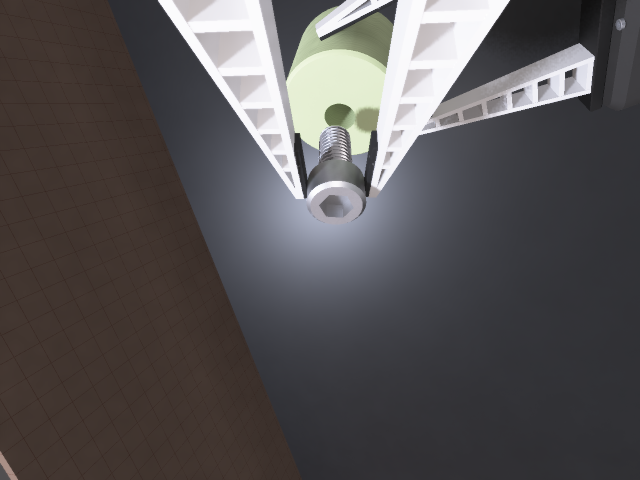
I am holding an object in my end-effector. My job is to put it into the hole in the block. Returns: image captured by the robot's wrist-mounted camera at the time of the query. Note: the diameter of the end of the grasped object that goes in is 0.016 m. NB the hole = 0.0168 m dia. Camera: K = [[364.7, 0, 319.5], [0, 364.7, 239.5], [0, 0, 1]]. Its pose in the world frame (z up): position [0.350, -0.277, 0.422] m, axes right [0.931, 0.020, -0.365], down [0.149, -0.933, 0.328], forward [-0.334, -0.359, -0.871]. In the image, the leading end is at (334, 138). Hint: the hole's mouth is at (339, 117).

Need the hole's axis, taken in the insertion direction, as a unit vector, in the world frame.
[-0.17, 0.56, -0.81]
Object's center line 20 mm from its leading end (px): (335, 163)
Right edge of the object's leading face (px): (349, 140)
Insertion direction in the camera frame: [0.15, -0.81, 0.56]
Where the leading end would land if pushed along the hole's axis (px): (339, 113)
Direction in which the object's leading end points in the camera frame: [0.01, -0.76, 0.65]
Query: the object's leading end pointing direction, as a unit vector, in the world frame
[-0.32, 0.47, -0.82]
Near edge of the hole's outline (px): (342, 103)
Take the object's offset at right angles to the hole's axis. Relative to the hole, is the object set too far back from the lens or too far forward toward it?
Too far forward toward the lens, 2 mm.
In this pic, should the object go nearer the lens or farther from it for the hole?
Farther
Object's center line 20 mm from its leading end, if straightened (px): (329, 166)
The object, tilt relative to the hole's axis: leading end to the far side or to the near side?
Far side
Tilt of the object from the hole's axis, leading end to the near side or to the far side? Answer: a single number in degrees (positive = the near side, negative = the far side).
-7
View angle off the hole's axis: 37 degrees
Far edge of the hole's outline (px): (337, 129)
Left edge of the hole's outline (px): (324, 114)
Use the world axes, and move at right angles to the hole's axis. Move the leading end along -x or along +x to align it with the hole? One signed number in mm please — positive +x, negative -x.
0
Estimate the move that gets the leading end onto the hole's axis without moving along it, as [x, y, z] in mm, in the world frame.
[-0.2, -1.9, -1.3]
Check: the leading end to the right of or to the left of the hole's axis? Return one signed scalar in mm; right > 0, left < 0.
-1
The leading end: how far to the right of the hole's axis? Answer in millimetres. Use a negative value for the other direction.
-1
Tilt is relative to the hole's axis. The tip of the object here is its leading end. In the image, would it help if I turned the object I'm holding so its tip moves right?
Yes
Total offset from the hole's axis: 2 mm
